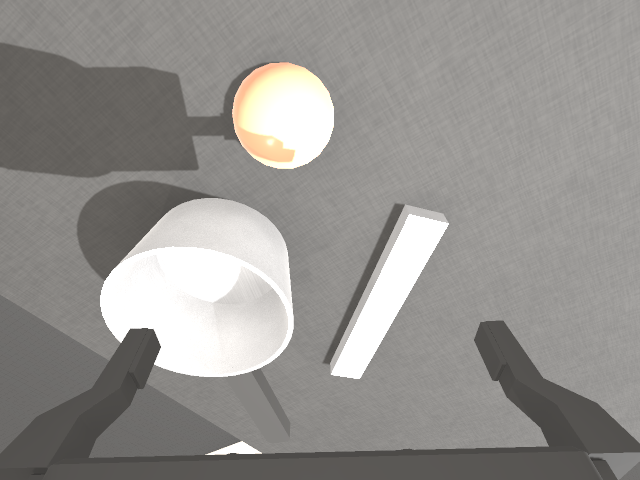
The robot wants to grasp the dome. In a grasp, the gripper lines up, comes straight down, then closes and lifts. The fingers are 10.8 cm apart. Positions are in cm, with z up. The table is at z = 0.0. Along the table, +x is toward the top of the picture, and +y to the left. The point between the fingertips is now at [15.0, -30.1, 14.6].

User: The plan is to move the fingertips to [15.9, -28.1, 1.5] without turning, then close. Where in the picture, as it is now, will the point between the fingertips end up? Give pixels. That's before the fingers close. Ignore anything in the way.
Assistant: [281, 157]

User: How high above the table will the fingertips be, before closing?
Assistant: 1.5 cm

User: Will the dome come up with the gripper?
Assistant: No

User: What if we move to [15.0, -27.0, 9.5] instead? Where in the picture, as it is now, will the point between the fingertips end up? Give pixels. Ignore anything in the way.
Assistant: [247, 244]

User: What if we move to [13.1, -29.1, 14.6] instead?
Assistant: [290, 368]

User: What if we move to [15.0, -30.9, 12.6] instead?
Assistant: [336, 290]

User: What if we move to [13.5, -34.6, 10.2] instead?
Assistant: [412, 278]

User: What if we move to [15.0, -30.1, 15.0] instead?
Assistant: [318, 341]

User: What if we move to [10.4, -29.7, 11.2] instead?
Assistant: [308, 341]

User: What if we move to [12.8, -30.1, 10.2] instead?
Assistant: [316, 290]
